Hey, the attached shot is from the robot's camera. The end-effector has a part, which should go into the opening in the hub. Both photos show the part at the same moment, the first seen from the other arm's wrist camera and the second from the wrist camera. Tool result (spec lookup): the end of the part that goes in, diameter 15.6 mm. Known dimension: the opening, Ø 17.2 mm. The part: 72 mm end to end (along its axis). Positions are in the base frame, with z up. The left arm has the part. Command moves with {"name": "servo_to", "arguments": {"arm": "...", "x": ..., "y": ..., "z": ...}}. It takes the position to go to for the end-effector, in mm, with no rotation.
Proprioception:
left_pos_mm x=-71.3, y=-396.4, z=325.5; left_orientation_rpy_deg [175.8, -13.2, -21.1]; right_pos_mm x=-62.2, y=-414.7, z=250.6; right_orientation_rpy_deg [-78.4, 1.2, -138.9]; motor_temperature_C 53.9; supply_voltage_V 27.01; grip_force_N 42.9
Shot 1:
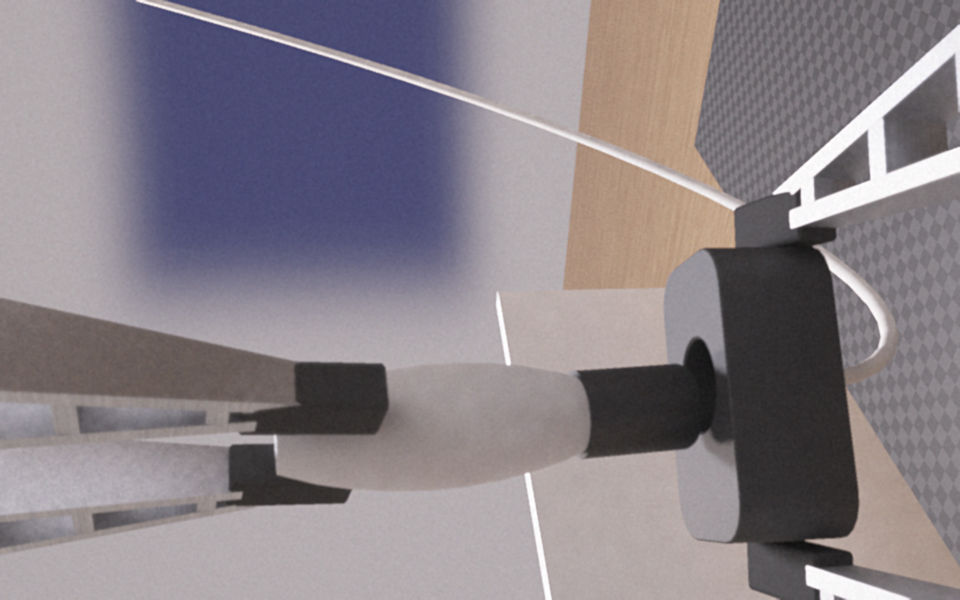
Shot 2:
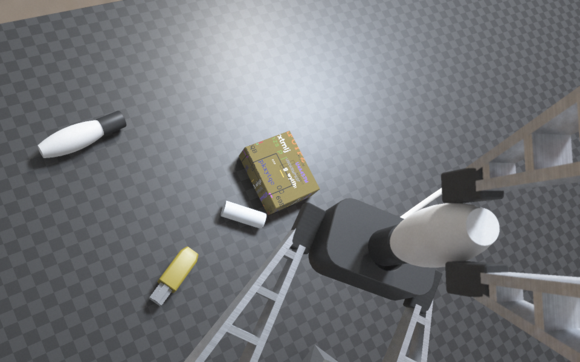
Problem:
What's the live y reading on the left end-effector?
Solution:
-396.4
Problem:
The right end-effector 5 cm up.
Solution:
{"name": "servo_to", "arguments": {"arm": "right", "x": -62.2, "y": -414.7, "z": 300.6}}
